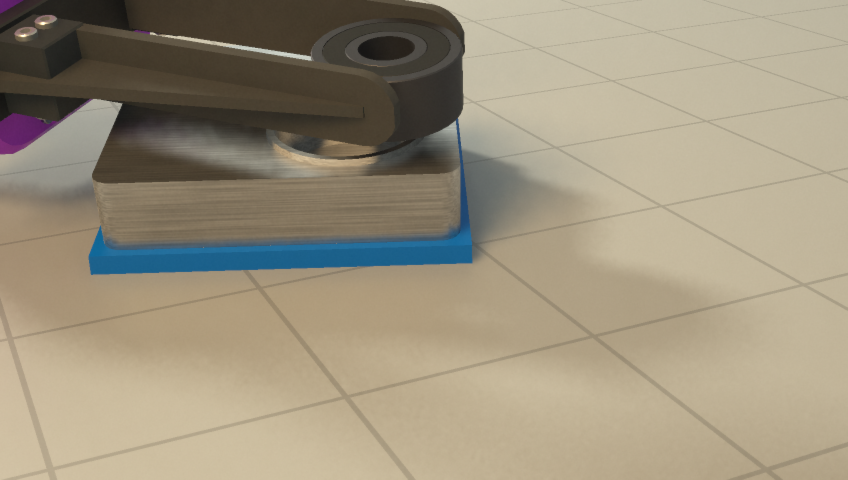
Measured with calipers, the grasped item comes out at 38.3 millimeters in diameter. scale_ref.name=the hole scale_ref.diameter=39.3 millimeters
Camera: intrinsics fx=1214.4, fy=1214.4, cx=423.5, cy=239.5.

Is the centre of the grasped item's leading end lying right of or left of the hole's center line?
right
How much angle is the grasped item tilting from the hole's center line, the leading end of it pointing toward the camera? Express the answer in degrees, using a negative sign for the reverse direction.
-2
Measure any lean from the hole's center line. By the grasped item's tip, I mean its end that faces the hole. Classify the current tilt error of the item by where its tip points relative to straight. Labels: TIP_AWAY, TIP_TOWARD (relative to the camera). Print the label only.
TIP_AWAY
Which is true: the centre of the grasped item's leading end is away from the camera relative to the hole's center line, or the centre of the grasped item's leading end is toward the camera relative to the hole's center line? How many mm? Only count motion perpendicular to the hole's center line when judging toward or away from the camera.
toward, 5.2 mm
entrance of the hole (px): [346, 121]
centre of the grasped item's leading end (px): [389, 106]
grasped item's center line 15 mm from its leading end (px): [386, 53]
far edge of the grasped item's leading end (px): [387, 73]
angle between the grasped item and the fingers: 90°
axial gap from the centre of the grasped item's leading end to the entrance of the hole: 6.5 mm
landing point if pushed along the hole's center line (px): [390, 128]
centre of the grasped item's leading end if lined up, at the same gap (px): [345, 99]
